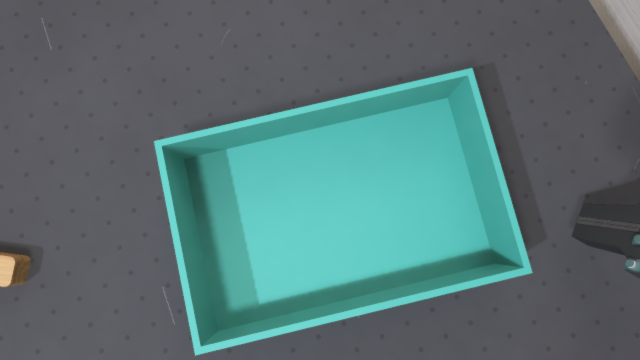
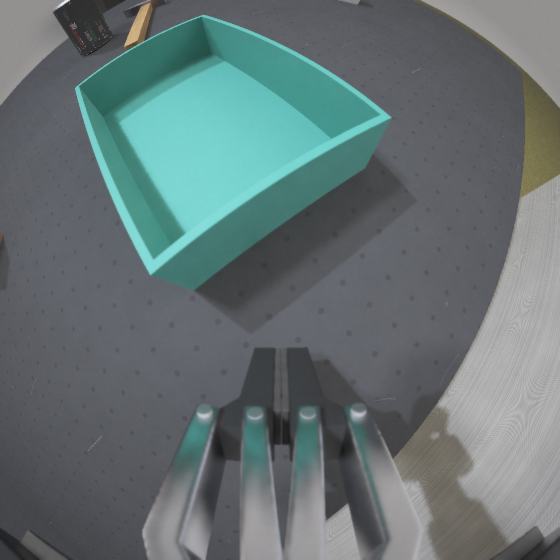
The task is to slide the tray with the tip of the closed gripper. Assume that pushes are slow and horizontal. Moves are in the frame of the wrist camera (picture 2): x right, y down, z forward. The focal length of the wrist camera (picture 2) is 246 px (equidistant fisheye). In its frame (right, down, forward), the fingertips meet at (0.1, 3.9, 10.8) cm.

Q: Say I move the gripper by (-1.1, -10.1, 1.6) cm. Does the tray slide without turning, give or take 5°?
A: No
